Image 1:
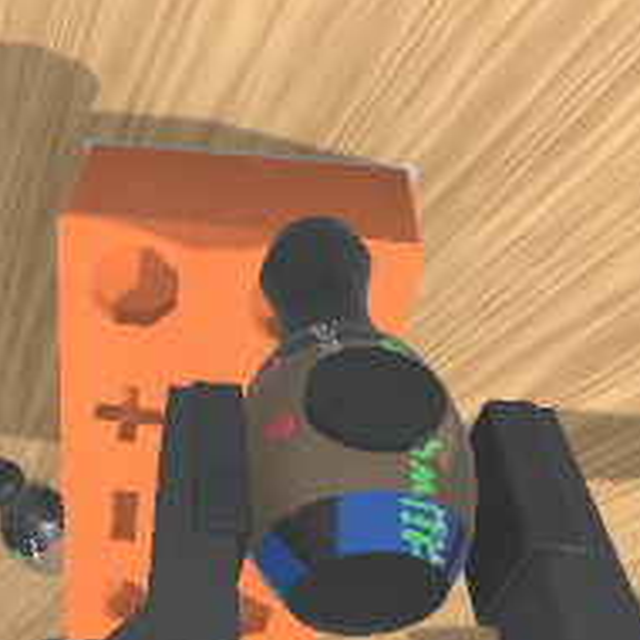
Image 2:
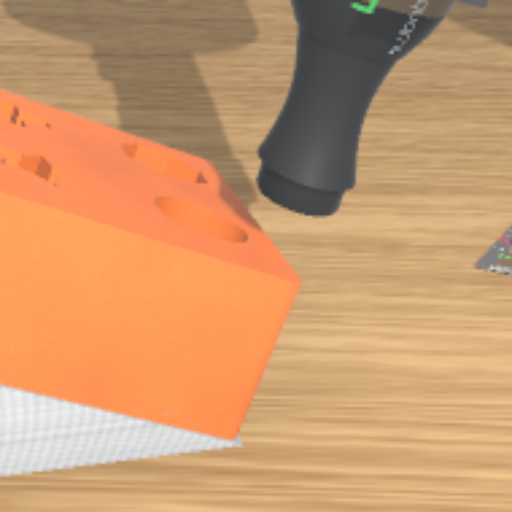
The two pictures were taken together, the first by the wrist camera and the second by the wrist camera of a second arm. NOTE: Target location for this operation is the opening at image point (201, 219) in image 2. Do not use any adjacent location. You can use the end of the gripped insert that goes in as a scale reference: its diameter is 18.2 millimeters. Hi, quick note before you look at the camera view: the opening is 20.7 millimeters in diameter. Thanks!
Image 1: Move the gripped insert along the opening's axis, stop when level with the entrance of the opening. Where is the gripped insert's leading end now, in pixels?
[312, 228]

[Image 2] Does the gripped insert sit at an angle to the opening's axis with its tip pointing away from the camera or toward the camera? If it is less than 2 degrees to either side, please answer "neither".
Away

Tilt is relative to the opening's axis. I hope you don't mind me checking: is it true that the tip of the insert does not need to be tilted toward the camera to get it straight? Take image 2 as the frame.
No

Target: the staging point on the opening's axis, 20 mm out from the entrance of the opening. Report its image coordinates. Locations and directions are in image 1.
[294, 355]

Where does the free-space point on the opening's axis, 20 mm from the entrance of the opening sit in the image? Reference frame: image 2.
[237, 124]

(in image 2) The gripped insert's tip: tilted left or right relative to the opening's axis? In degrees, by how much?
4 degrees right

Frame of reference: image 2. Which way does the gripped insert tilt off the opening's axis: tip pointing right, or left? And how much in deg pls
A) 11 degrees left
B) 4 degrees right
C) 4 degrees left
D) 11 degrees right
B

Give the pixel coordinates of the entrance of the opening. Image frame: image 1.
[295, 303]

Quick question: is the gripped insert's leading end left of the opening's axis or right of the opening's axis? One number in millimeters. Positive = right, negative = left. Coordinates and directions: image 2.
16.5

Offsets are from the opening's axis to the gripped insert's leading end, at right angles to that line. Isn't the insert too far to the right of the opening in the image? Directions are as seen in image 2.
Yes

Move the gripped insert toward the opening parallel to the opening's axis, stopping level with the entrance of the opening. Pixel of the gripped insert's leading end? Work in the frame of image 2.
[277, 244]

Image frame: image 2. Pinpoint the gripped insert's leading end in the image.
[297, 196]

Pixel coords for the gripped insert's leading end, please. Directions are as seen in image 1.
[312, 254]

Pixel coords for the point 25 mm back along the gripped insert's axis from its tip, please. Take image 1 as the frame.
[325, 339]

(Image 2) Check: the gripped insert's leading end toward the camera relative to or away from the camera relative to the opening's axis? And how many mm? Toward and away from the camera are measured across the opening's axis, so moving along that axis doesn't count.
6.1 mm away

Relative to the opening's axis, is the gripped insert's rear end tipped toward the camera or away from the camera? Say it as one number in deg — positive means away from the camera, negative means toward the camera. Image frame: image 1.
8

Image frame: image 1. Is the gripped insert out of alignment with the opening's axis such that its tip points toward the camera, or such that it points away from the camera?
Toward
